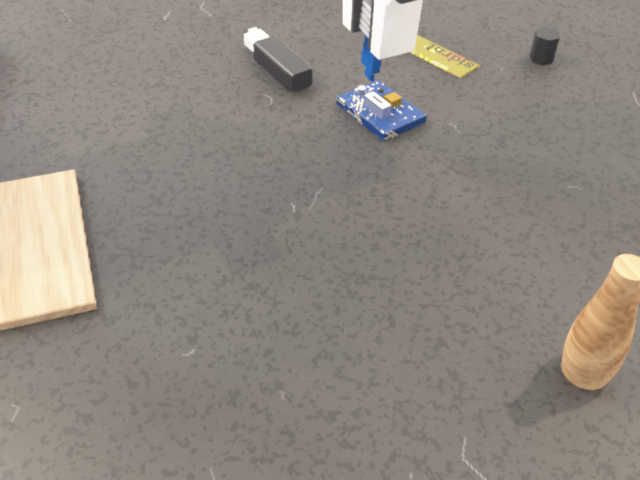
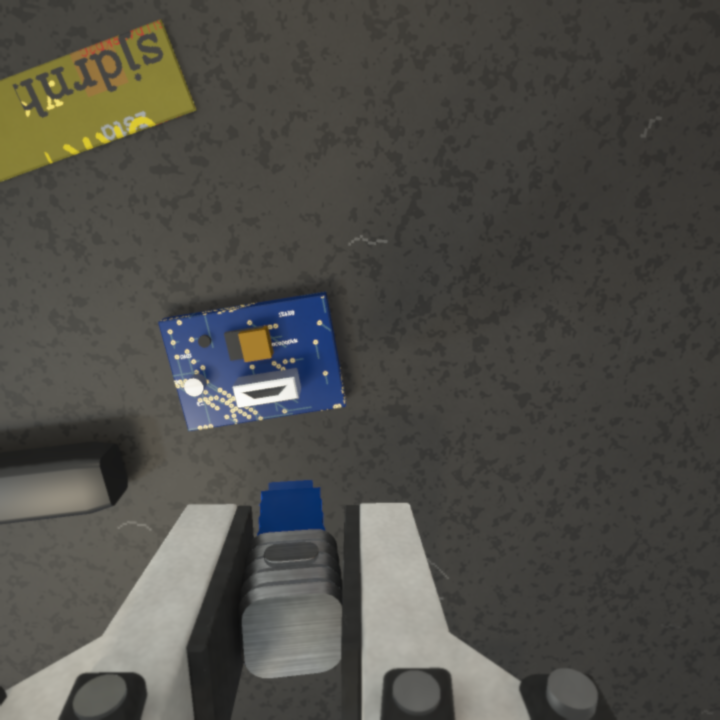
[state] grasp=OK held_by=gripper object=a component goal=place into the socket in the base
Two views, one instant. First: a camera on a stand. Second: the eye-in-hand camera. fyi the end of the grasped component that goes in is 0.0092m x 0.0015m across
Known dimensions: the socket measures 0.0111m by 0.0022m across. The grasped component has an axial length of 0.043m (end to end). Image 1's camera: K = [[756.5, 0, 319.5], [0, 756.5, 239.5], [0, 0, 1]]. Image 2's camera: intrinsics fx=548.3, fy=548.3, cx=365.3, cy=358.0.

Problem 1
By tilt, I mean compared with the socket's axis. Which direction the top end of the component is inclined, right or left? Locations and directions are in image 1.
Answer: It is inclined to the right.
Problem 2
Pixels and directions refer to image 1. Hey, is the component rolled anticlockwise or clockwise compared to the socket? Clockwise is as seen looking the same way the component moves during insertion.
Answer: clockwise
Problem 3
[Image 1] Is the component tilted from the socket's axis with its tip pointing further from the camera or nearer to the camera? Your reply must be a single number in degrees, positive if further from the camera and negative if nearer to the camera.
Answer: 5
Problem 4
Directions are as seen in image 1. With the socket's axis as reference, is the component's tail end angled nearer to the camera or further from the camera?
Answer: nearer
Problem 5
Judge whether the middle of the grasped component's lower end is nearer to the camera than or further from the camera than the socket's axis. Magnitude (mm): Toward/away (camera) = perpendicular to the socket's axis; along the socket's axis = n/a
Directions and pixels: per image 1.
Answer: 13.3 mm nearer
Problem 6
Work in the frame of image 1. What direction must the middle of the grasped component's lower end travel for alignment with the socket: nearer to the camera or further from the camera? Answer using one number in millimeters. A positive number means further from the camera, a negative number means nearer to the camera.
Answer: 13.3
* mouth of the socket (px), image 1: [378, 99]
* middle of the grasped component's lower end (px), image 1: [368, 77]
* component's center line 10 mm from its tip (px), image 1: [371, 61]
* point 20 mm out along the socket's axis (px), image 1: [381, 67]
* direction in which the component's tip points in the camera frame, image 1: [-0.09, 0.64, 0.77]
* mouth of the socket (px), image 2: [265, 393]
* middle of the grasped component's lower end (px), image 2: [290, 484]
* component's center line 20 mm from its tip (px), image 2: [291, 539]
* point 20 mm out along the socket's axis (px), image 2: [250, 427]
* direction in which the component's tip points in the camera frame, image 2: [-0.14, -0.27, 0.95]
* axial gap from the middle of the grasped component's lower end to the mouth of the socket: 21.9 mm
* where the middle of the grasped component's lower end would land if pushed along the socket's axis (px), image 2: [300, 439]
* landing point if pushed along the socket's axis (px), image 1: [365, 113]
